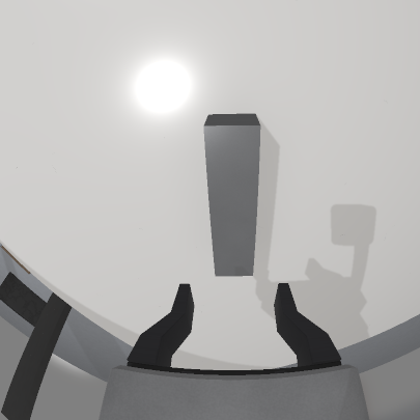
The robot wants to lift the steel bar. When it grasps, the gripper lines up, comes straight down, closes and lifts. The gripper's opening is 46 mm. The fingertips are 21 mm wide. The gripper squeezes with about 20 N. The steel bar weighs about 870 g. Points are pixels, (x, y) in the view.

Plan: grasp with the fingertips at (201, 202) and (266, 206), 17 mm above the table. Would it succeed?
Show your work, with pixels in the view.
Way in: clear.
The fingers overlap it by 12 mm from their tips.
Width at the pads: 32 mm
Once gripped, the pads press on it about 5° from head-on.
Weight: about 870 g
Center of mass: (233, 203), 1 mm horizontally from the middle of where it's gripped
The pads can hold that.
Answer: Yes
